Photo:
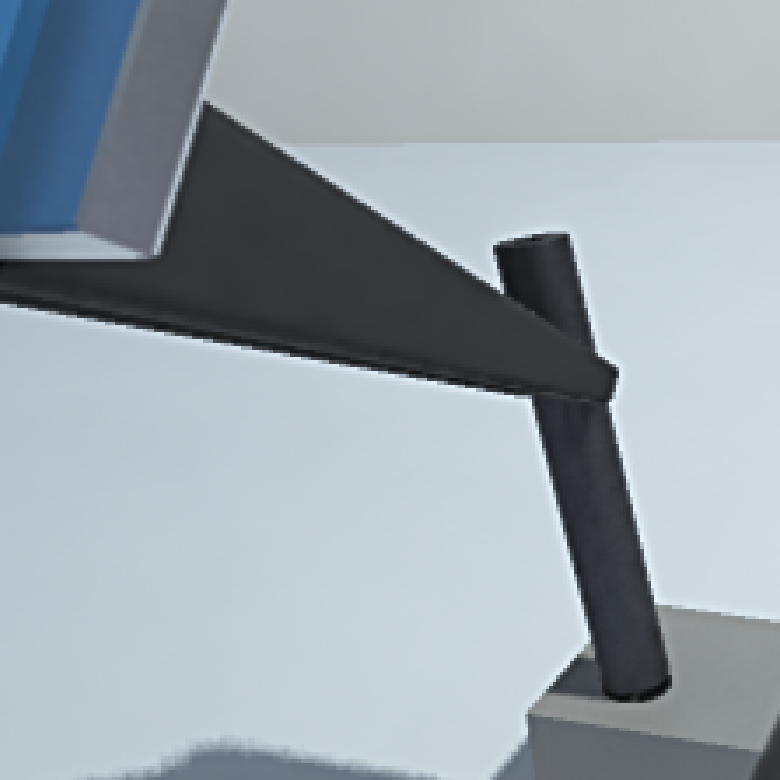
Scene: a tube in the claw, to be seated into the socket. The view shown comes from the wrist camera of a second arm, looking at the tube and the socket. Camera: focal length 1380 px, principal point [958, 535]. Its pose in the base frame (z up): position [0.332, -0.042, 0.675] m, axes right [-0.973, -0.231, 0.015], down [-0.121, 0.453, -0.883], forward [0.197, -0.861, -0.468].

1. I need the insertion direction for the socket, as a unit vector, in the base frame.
[0.00, 0.00, -1.00]
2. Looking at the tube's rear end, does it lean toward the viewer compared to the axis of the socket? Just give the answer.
no
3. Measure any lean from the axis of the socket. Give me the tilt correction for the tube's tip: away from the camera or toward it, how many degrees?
Away from the camera, 9°
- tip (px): [636, 677]
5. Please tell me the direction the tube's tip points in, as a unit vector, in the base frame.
[-0.17, 0.09, -0.98]
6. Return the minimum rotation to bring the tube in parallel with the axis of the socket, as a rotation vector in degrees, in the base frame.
[-5, -10, 0]
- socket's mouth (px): [637, 683]
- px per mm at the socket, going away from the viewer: 3.5
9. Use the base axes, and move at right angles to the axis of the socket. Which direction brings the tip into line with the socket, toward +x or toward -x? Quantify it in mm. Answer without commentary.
0.0 mm
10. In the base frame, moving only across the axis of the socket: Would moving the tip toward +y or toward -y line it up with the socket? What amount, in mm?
0.0 mm
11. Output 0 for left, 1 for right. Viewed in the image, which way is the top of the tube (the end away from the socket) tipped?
0
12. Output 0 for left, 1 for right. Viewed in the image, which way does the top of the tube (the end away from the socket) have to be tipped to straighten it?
1
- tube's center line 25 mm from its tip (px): [601, 530]
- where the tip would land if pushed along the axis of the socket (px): [637, 683]
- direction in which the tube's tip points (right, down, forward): [0.13, 0.93, 0.35]
